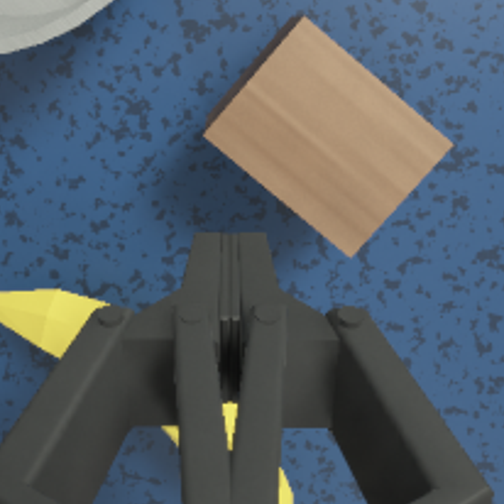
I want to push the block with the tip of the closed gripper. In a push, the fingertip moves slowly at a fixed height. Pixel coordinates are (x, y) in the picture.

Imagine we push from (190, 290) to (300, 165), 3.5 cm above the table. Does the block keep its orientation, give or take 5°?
Yes
